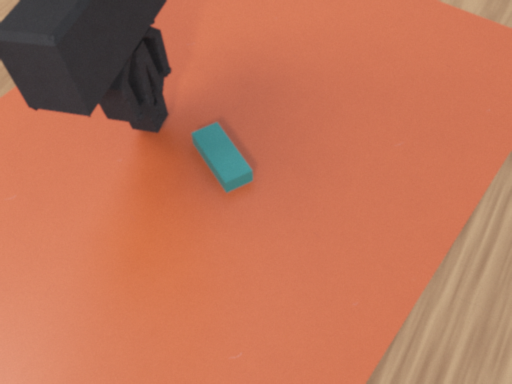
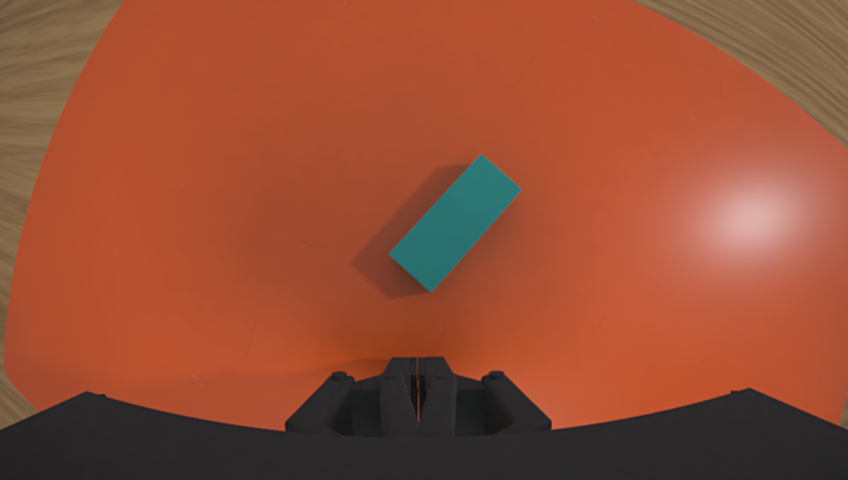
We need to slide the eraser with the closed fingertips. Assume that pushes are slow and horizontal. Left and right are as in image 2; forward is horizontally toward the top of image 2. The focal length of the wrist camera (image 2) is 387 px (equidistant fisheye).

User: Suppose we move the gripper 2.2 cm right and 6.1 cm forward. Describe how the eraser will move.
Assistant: It slides along with almost no turn.
